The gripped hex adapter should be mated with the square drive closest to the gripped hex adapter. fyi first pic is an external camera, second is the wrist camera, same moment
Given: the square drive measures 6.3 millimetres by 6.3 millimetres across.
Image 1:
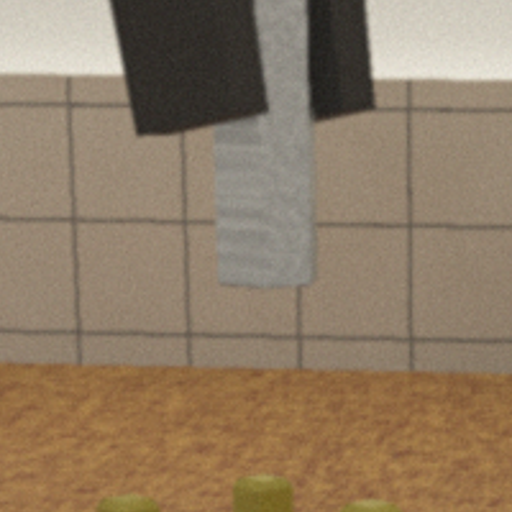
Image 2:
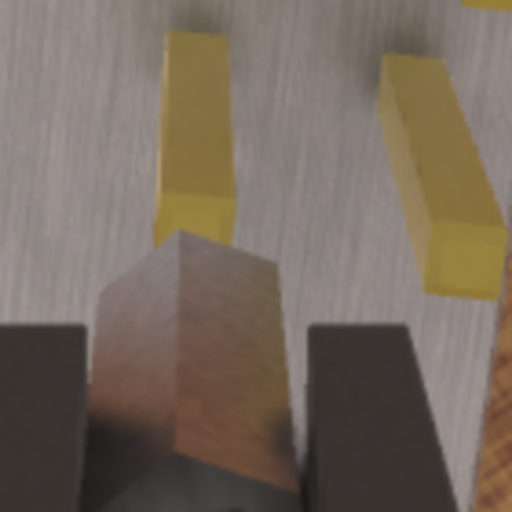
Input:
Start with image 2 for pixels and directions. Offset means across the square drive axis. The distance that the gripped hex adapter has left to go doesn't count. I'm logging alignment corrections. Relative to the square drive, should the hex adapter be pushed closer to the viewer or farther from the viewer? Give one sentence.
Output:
It should be pushed farther from the viewer.
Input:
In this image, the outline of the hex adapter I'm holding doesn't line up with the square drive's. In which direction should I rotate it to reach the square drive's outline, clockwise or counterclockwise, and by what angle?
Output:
Clockwise, 16°.
